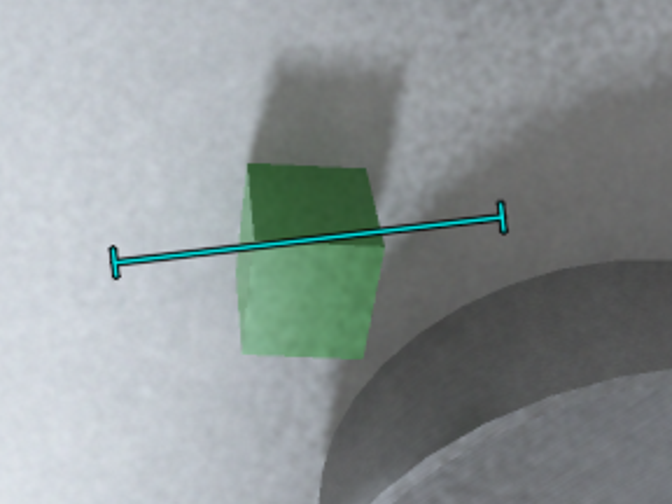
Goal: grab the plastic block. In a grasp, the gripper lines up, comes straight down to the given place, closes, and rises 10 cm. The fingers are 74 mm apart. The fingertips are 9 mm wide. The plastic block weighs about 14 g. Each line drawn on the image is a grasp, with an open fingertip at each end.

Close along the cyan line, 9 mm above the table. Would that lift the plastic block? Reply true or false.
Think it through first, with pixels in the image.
Open fingertips: (114, 262) and (502, 217)
Way in: clear.
The fingers overlap it by 19 mm from their tips.
Width at the pads: 24 mm
Once gripped, the pads press on it about 10° from head-on.
Weight: about 14 g
Center of mass: (304, 260), 1 mm horizontally from the middle of where it's gripped
The pads can hold that.
Answer: true
